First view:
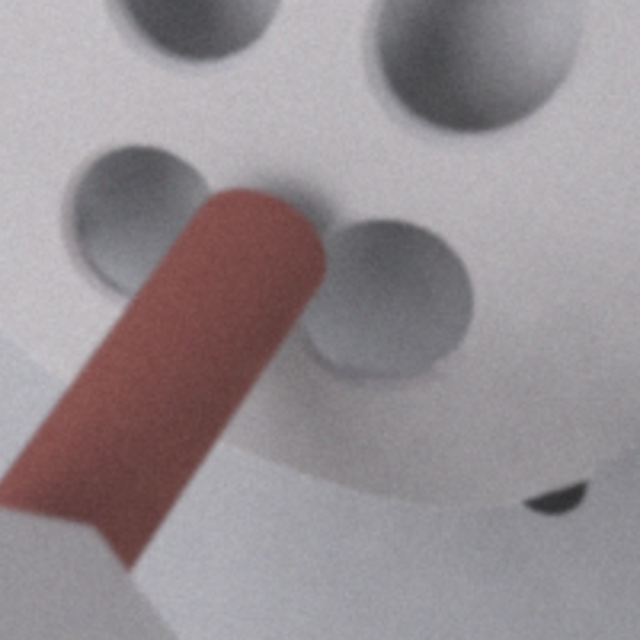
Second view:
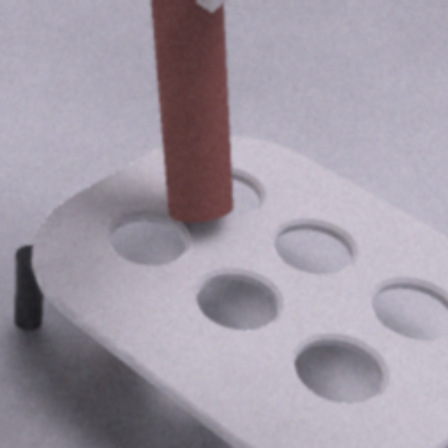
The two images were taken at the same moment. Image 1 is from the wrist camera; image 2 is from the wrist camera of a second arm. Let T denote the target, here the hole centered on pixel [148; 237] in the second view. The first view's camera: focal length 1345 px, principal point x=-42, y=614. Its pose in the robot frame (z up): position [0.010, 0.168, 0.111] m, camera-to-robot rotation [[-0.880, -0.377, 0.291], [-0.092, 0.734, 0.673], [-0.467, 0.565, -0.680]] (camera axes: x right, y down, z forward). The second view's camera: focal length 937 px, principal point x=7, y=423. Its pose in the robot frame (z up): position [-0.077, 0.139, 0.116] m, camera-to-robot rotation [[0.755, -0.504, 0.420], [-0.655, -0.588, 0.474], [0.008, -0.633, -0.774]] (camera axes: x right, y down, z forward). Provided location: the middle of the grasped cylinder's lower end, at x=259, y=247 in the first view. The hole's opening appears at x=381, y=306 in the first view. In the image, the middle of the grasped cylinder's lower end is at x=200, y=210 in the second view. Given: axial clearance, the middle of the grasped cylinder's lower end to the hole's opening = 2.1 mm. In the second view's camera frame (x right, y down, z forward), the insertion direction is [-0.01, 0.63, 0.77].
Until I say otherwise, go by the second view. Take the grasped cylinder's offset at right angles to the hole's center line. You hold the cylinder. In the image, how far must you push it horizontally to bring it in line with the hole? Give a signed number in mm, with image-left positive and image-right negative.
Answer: +8 mm

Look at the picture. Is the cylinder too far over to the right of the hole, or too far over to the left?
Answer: right

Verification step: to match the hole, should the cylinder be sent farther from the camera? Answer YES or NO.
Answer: NO

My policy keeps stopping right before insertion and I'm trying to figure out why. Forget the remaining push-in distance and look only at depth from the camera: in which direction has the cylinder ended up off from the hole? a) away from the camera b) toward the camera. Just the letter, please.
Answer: a

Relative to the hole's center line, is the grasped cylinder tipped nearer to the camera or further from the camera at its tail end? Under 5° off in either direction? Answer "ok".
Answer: further

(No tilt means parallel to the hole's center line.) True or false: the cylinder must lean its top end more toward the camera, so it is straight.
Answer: True
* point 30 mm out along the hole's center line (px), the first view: x=250, y=517
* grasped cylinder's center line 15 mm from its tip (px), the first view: x=159, y=391
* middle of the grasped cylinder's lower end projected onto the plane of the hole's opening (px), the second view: x=198, y=220
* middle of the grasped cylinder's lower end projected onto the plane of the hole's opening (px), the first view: x=268, y=236

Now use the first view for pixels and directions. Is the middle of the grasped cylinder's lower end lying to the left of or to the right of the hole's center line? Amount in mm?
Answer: 9 mm left

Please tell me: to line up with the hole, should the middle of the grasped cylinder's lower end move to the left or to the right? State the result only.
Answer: right

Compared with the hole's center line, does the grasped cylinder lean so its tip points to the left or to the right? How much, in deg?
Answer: 6.9° right

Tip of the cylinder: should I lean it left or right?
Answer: Left.
